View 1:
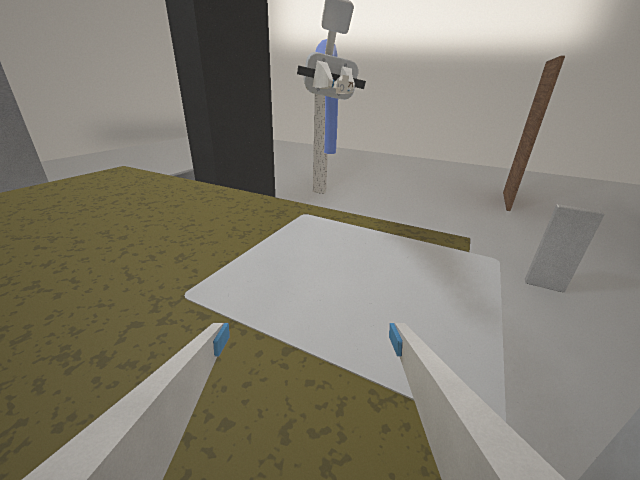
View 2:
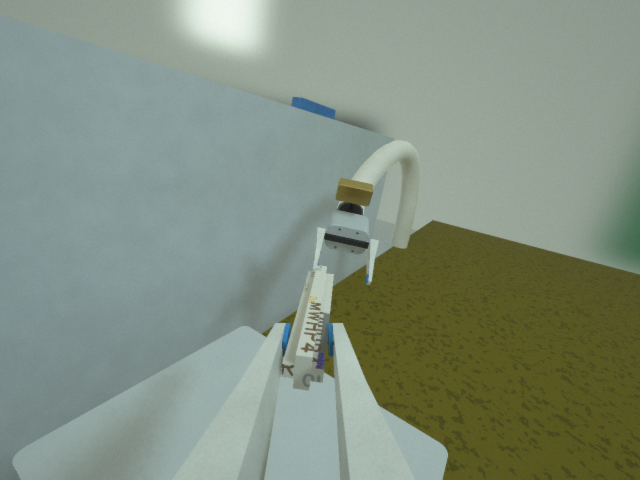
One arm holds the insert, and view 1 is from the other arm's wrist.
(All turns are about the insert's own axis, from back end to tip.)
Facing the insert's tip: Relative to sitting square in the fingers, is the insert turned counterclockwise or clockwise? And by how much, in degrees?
counterclockwise, 5 deg
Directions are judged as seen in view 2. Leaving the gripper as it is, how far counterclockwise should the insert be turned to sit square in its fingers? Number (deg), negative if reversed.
+5
